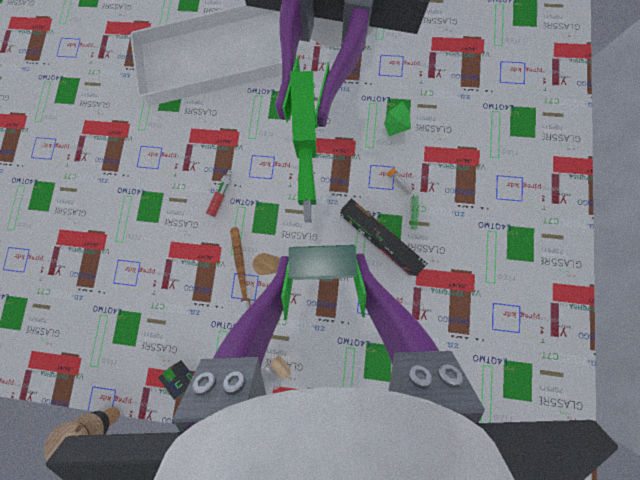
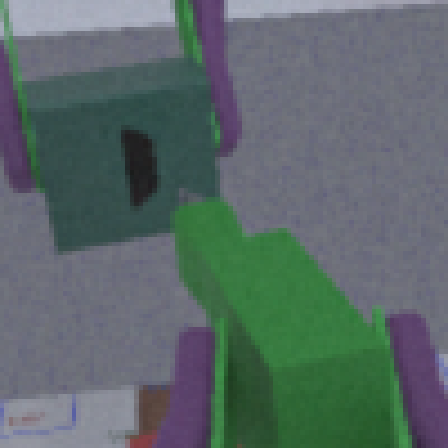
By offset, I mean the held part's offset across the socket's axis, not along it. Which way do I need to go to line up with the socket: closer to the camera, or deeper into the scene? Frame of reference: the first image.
Closer to the camera.
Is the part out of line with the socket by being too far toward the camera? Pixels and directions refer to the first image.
No
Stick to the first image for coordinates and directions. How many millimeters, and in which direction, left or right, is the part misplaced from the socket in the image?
6.1 mm, left
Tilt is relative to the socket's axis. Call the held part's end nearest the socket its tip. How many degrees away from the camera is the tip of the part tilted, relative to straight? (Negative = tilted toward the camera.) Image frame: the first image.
8°
